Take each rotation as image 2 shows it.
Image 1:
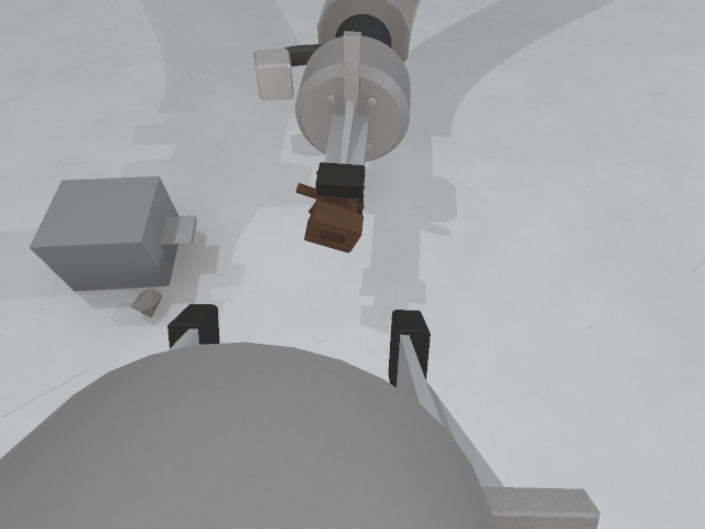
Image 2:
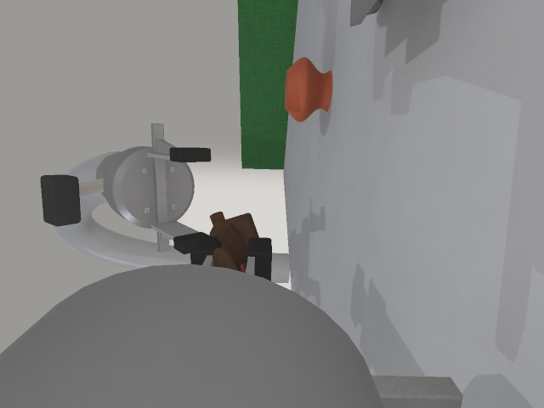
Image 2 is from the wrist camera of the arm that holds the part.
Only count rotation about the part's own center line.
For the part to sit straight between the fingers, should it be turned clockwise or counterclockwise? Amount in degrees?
Clockwise, 19.5°
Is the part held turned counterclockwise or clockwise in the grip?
Counterclockwise
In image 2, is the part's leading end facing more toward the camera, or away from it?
Away
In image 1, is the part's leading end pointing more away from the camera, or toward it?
Toward
